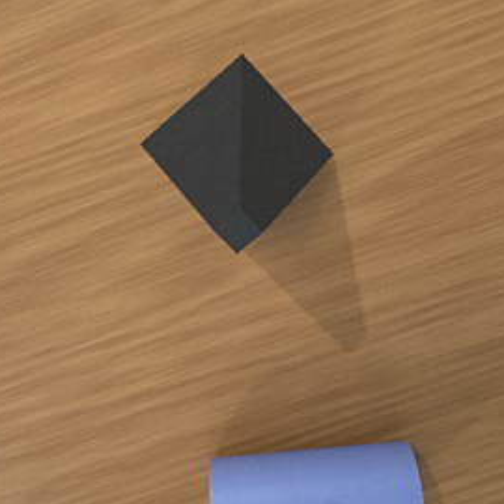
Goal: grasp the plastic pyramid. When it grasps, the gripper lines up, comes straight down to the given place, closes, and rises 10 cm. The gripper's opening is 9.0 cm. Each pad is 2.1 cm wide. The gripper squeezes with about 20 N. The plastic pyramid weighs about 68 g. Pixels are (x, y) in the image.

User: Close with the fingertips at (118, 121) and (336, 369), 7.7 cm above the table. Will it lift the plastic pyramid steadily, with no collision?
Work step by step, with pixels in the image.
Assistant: Way in: clear.
Between the pads: nothing. They close 0.6 cm short of it.
Answer: No.
